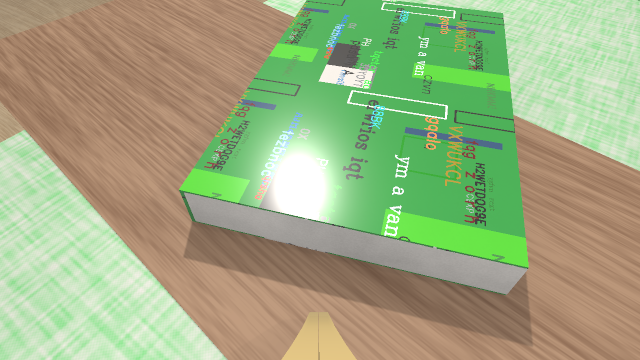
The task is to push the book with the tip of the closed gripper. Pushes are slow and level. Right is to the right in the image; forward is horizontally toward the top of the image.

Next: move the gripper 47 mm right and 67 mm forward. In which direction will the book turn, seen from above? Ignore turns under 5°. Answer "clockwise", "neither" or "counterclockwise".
counterclockwise

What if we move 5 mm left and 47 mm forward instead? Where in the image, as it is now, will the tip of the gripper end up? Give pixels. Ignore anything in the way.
(309, 215)
